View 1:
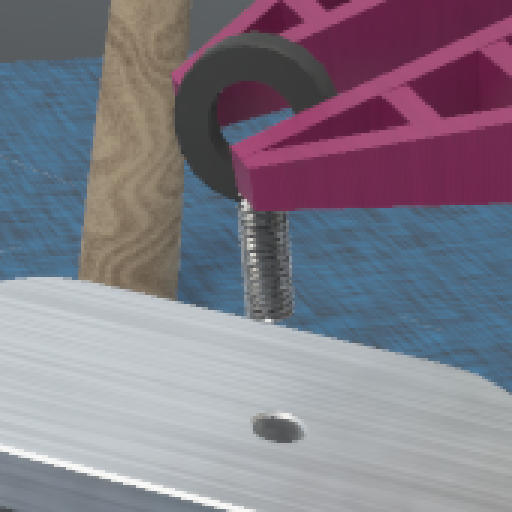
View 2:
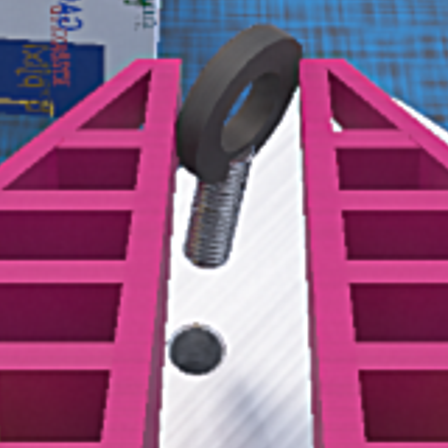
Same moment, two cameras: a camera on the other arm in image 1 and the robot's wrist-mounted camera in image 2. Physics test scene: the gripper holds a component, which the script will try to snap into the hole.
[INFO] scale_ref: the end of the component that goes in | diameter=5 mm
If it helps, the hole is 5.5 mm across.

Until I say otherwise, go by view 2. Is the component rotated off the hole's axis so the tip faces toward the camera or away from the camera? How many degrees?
toward, 10°
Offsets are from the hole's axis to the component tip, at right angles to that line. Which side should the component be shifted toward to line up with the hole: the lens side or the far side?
the lens side
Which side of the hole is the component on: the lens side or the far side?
the far side
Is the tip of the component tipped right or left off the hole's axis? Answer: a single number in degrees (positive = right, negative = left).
-5
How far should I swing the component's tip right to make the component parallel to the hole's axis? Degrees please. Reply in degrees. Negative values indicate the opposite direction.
5
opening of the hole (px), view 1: (278, 426)
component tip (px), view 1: (270, 313)
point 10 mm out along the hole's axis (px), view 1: (291, 343)
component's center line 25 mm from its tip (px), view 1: (251, 65)
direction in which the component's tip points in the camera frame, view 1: [0.11, 0.82, 0.57]
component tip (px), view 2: (205, 253)
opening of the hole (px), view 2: (196, 349)
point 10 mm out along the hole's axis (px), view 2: (201, 297)
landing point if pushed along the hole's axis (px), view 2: (199, 325)
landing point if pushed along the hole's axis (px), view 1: (253, 428)
